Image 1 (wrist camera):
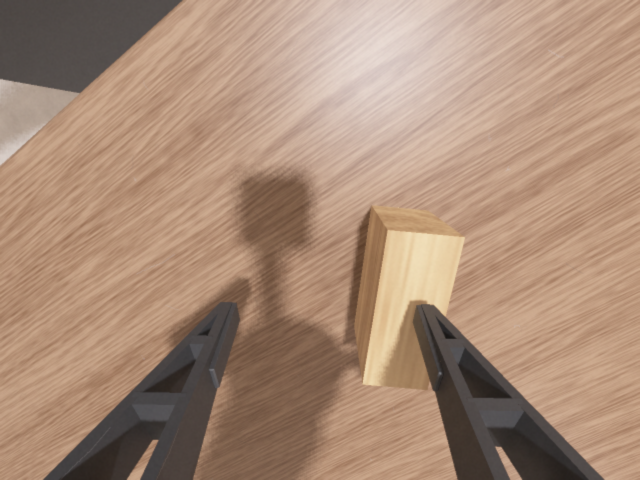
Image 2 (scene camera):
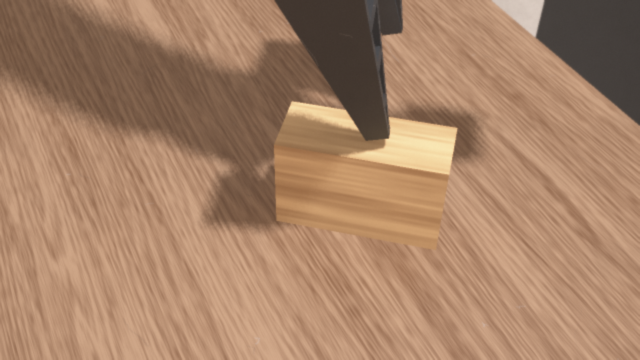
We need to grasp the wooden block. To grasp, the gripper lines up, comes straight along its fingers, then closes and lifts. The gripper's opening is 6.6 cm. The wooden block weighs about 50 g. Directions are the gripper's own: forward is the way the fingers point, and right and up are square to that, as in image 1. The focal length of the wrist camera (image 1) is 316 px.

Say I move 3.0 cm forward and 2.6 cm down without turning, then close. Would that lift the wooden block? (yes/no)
no
